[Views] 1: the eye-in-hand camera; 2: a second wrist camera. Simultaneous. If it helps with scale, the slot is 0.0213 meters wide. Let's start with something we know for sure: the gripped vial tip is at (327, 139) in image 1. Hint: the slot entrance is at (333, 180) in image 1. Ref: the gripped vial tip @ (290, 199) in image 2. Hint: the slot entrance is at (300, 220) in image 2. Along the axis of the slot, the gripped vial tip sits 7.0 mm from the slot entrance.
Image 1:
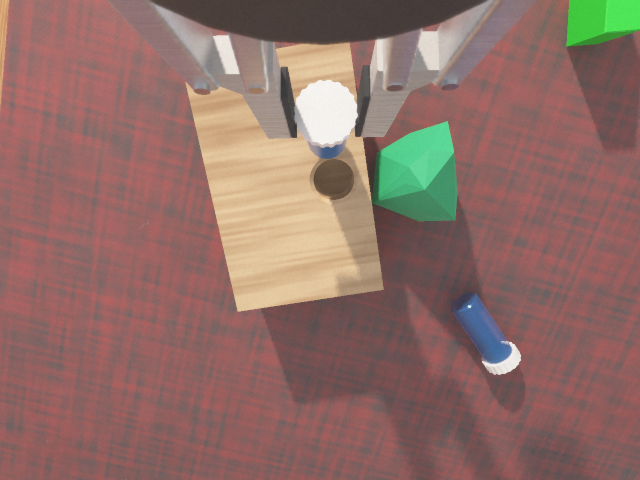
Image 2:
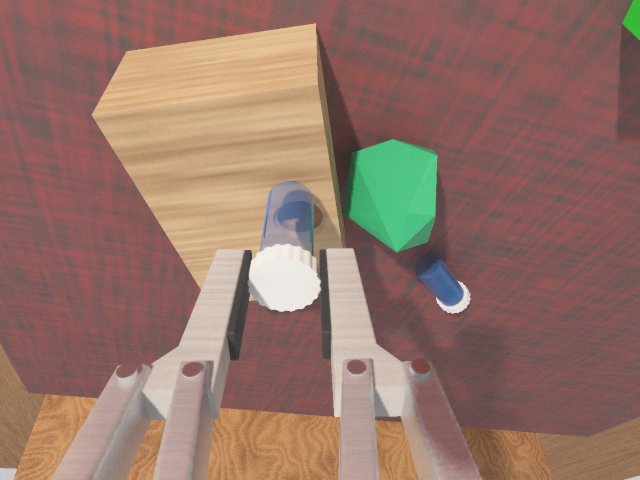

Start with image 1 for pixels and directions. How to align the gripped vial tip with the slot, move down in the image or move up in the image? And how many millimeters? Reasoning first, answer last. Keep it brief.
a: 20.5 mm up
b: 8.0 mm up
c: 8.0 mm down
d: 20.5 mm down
Leading end at (327, 139), slot at (333, 180)
Gap along the axis ≈ 7.0 mm
Pushed straight in, it lands at (327, 139)
Its miss has a component of 40.6 px up in the image
Scale that way ≈ 1.98 px/mm
Offset = 40.6 / 1.98 = 20.5 mm
So: d

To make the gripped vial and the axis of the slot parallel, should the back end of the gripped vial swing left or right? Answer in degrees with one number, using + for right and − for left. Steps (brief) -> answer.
Leading end at (327, 139)
50 mm back along its center line: (325, 113)
If it were straight, that would be at (327, 142)
The difference has a component of 1.8 px left
At about 2.64 px/mm, that's 1.8 / 2.64 = 0.7 mm
Its back end leans asin(0.7 / 50) = 1° that way, so its leading end points right
So: +1

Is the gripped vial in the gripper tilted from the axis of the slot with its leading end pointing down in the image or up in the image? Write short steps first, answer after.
Leading end at (327, 139)
50 mm back along its center line: (325, 113)
If it were straight, that would be at (327, 142)
The difference has a component of 28.9 px up in the image
At about 2.73 px/mm, that's 28.9 / 2.73 = 10.6 mm
Its back end leans asin(10.6 / 50) = 12° that way, so its leading end points down in the image
So: down
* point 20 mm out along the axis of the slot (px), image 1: (334, 184)
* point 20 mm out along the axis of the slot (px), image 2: (299, 254)
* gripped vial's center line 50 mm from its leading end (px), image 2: (284, 281)
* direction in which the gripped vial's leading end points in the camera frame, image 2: [-0.01, -0.61, 0.79]
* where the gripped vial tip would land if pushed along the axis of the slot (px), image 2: (291, 187)

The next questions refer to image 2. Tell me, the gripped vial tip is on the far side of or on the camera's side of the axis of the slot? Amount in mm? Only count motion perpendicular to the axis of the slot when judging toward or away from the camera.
camera's side, 20.5 mm
